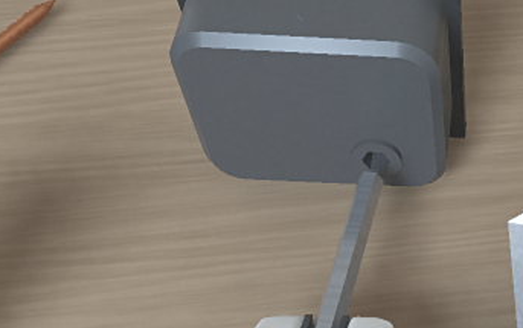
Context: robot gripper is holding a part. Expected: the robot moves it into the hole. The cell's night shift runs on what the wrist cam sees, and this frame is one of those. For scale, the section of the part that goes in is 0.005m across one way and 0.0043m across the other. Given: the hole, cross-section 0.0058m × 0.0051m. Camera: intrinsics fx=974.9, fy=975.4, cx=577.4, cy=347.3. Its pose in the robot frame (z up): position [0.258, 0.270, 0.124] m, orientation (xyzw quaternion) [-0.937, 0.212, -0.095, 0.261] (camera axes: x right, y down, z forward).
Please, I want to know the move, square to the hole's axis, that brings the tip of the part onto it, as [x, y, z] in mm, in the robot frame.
[0.0, 0.0, -1.8]
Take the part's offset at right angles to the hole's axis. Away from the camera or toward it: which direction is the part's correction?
Away from the camera.
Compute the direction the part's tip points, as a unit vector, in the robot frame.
[0.50, 0.85, -0.13]
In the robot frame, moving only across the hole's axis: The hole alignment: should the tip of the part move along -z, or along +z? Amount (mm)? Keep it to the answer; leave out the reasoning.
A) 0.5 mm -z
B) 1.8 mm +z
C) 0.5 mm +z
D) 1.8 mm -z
D
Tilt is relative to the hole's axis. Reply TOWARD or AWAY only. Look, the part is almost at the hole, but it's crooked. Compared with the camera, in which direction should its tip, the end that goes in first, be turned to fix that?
TOWARD
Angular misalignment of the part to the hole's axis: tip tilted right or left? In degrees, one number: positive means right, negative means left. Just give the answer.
5
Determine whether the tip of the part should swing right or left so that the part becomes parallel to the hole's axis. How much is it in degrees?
Left, 5 degrees
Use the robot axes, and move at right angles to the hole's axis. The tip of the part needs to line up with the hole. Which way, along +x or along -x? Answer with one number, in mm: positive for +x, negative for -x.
0.0
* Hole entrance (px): (376, 161)
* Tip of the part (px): (371, 179)
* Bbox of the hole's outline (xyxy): [362, 151, 390, 169]
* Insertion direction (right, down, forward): [0.00, -0.85, 0.53]
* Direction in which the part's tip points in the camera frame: [0.06, -0.77, 0.64]
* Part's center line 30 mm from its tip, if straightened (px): (352, 305)
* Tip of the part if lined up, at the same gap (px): (372, 185)
